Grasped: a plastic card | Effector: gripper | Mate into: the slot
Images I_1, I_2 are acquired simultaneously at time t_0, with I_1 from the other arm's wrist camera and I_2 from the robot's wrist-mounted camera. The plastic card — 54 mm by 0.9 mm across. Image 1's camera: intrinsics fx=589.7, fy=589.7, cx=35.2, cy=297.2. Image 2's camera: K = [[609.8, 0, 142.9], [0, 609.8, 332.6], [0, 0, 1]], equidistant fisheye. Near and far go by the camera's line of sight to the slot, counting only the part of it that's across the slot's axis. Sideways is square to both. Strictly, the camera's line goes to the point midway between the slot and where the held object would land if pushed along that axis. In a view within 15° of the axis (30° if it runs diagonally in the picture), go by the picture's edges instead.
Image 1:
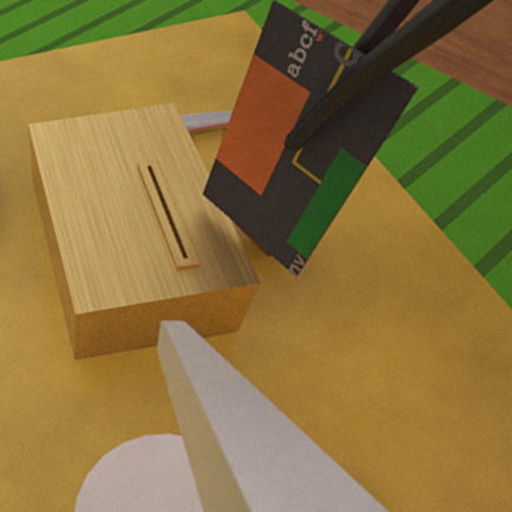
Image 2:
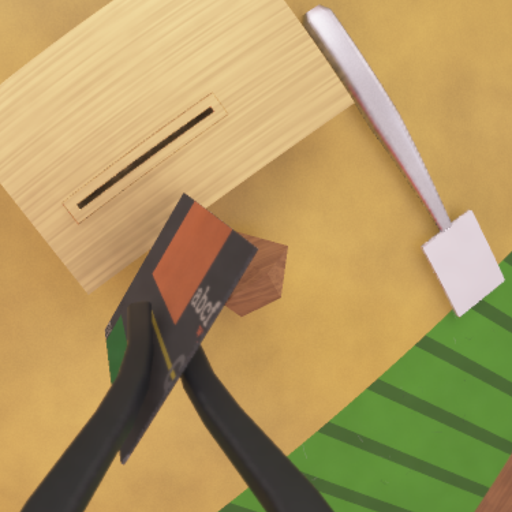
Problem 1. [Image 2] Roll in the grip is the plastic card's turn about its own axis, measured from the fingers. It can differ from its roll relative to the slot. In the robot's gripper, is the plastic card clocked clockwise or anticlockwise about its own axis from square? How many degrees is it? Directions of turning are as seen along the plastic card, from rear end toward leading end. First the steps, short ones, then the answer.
Across its leading end, its midline runs from (107, 326) to (182, 196)
Square in the fingers, that would run from (145, 334) to (142, 186)
So it's rolled about 31° clockwise
=> clockwise, 31 deg
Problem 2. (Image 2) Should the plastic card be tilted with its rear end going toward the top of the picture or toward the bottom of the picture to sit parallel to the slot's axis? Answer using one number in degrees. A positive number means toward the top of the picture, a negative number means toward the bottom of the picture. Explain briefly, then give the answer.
Leading end at (144, 262)
50 mm back along its center line: (163, 308)
If it were straight, that would be at (152, 297)
The difference has a component of 10.8 px toward the bottom of the picture
At about 3.78 px/mm, that's 10.8 / 3.78 = 2.9 mm
Its rear end leans asin(2.9 / 50) = 3° that way, so its leading end points toward the top of the picture
=> +3
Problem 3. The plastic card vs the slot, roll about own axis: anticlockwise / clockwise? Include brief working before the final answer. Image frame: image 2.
Across its leading end, its midline runs from (107, 326) to (182, 196)
Matched to the slot, that would run from (83, 308) to (205, 217)
So it's rolled about 24° anticlockwise
=> anticlockwise
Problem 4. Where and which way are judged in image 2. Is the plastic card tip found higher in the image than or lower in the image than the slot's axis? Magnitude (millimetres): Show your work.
Leading end at (144, 262), slot at (145, 157)
Gap along the axis ≈ 1.5 mm
Pushed straight in, it lands at (144, 262)
Its miss has a component of 104.9 px toward the bottom of the picture
Scale that way ≈ 2.98 px/mm
Offset = 104.9 / 2.98 = 35.2 mm
=> lower, 35.2 mm
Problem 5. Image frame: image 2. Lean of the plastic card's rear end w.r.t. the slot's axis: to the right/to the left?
right
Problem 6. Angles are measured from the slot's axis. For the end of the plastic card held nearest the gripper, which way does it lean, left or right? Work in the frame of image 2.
right
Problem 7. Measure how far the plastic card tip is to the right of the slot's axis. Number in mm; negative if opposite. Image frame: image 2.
-0.3
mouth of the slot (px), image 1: (166, 209)
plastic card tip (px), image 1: (247, 233)
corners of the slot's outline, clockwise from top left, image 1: (147, 166), (151, 166), (188, 256), (183, 257)
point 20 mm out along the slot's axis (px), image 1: (173, 175)
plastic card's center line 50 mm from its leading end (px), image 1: (294, 137)
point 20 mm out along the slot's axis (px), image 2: (147, 157)
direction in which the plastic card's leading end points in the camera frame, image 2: [-0.10, -0.34, 0.93]
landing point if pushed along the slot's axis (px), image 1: (246, 235)
